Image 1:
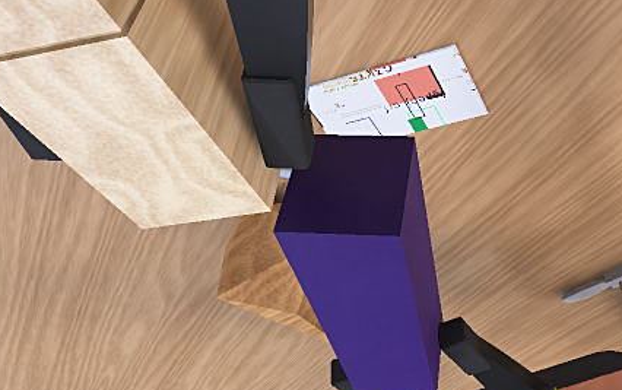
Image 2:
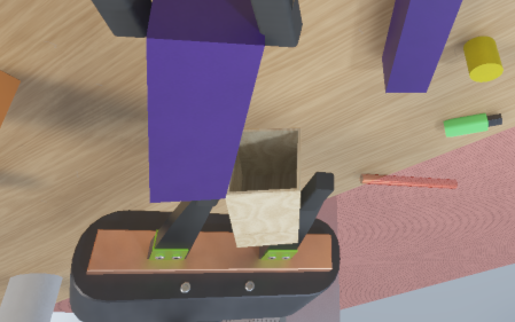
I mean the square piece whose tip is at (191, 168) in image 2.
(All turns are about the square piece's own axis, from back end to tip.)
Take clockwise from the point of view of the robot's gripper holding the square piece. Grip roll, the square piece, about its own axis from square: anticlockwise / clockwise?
Anticlockwise
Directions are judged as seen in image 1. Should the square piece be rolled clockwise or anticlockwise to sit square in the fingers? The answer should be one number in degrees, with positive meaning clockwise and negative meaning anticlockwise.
-14
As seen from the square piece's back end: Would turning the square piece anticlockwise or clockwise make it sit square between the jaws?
Clockwise
